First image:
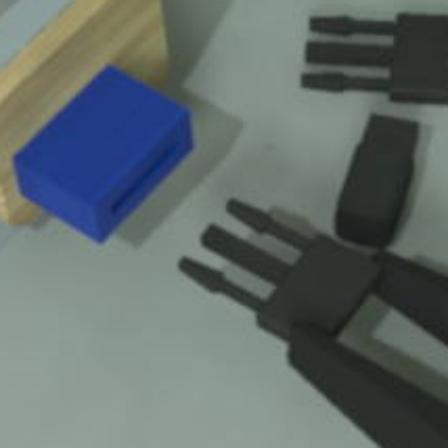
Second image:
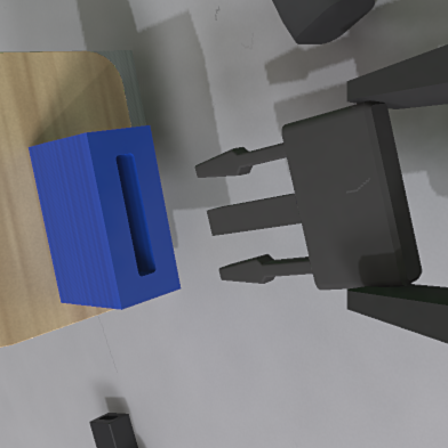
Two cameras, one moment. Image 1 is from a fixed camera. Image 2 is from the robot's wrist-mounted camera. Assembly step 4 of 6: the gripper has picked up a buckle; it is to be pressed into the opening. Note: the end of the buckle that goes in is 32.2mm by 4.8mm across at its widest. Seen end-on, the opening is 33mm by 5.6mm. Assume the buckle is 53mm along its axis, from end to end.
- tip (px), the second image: [215, 221]
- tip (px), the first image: [205, 233]
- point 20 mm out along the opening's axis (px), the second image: [181, 211]
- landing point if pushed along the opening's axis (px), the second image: [153, 224]
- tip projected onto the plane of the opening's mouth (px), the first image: [139, 194]
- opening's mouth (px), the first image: [145, 177]
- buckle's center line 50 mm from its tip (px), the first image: [343, 308]
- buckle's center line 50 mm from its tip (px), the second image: [383, 193]
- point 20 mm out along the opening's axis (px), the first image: [195, 206]
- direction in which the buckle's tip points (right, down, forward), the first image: [-0.82, -0.44, 0.36]
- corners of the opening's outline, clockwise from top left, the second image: [115, 155], [133, 152], [156, 271], [139, 277]
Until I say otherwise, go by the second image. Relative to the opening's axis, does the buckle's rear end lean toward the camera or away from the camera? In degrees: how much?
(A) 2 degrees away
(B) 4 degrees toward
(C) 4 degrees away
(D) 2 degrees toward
A
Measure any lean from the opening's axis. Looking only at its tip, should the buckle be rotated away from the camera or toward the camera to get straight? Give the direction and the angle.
Away from the camera, 2°
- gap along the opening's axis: 26.4 mm
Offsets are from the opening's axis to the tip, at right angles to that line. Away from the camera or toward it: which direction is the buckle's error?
Away from the camera.
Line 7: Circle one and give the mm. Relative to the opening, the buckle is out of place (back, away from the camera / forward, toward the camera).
Back, away from the camera, 5.3 mm
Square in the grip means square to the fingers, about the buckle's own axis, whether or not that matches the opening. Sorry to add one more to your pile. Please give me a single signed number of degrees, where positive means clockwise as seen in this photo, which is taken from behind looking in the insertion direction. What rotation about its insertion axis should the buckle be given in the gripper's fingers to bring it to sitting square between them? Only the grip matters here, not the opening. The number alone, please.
11
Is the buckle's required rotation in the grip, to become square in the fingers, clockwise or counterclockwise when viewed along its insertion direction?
Clockwise
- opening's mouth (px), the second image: [136, 215]
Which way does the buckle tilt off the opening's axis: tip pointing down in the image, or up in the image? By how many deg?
down, 4 degrees
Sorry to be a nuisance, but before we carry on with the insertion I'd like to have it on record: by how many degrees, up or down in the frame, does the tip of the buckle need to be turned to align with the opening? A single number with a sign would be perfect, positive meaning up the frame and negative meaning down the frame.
+4°
